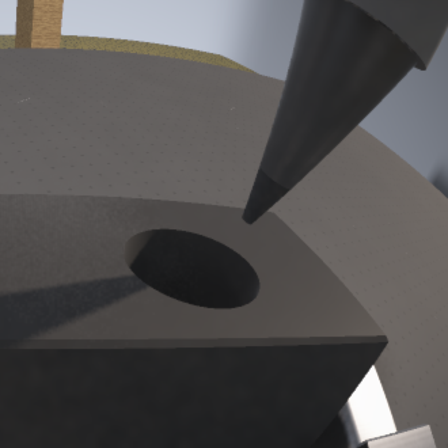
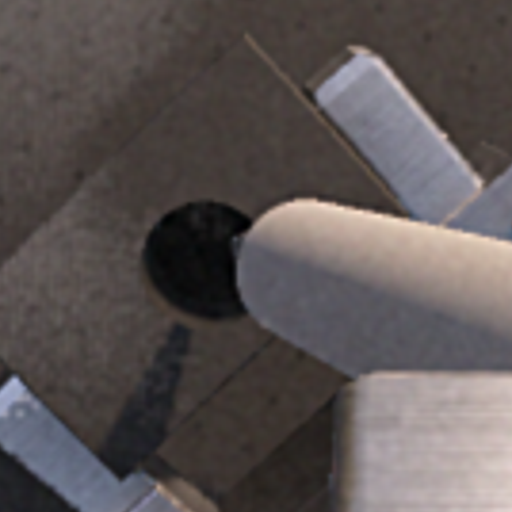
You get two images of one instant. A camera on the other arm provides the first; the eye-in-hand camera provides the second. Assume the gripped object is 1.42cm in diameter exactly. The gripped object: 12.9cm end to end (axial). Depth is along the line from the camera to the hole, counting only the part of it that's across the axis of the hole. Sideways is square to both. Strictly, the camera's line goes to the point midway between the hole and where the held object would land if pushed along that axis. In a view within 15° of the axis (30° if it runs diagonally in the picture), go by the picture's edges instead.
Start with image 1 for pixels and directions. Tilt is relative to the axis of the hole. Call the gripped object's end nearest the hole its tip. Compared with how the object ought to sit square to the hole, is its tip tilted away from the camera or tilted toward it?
Away from the camera
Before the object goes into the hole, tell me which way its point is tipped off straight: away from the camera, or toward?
Away
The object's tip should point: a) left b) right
b
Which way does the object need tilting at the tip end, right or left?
Right
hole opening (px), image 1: (193, 263)
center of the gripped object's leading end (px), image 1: (246, 220)
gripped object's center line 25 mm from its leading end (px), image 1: (360, 28)
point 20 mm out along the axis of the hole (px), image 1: (231, 90)
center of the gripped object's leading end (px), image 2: (235, 244)
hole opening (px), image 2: (204, 266)
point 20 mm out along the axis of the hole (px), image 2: (197, 286)
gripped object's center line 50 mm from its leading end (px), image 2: (400, 306)
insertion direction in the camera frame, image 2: [-0.13, -0.27, 0.95]
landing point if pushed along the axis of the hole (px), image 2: (236, 239)
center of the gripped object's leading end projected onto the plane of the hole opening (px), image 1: (232, 266)
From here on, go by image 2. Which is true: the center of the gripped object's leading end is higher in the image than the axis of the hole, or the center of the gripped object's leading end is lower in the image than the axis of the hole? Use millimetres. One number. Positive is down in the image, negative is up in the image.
-3.3
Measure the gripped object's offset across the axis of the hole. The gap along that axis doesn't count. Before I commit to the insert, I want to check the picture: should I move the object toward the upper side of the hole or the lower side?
Move it toward the lower side in the picture.
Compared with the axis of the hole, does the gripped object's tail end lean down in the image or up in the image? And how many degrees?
down, 1 degree
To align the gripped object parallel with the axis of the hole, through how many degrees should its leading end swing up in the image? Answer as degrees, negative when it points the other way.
-1
